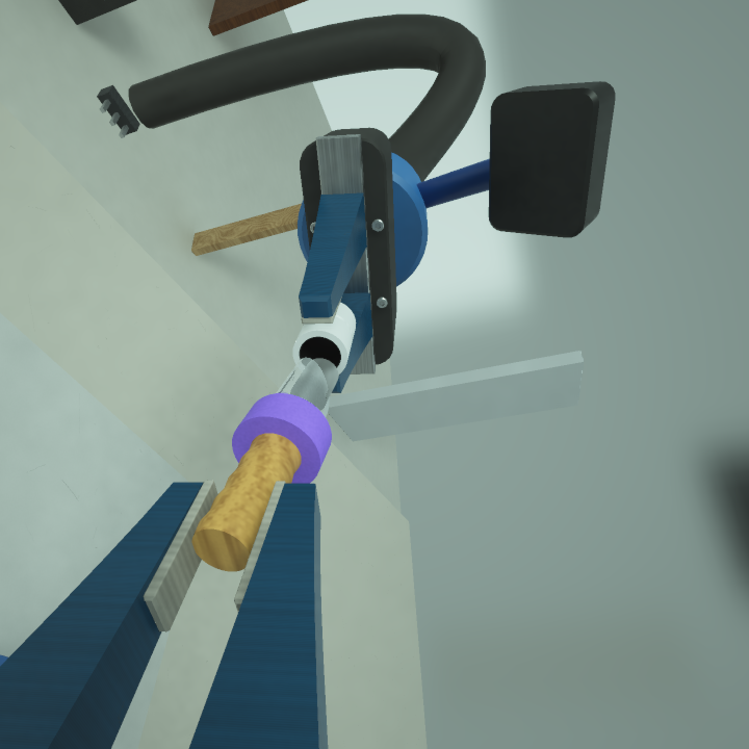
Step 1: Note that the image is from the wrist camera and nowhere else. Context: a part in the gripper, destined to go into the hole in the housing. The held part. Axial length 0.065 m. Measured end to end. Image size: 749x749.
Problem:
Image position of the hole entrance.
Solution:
(320, 355)
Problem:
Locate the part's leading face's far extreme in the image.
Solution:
(318, 385)
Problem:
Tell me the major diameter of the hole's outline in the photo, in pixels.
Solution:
40 px
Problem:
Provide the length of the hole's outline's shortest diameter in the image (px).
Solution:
34 px
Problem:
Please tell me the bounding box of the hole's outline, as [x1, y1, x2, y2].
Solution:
[300, 337, 339, 372]
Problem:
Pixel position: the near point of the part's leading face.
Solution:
(326, 359)
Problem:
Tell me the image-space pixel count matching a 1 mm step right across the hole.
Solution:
3.5
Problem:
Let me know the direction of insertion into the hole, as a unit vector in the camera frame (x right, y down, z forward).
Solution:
[0.07, -0.51, 0.86]
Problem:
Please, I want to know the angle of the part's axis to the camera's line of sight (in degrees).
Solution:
35°
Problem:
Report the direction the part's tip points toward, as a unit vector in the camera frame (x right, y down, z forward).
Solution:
[0.20, -0.51, 0.84]
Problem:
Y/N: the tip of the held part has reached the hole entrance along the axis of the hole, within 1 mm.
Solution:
yes
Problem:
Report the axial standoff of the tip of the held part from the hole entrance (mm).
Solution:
1 mm
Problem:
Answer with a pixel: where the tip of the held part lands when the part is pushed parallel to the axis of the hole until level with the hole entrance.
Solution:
(322, 371)
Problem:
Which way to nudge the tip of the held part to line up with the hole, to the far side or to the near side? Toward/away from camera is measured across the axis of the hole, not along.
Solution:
near side
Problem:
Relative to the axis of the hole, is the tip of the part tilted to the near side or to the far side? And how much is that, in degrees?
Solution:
near side, 3°
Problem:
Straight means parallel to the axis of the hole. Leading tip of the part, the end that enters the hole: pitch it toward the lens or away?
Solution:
Away
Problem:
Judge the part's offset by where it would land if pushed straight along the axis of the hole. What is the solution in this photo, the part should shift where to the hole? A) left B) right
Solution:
A
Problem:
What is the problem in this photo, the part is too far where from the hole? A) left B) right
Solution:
B
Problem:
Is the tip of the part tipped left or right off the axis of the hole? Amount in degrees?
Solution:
right, 7°
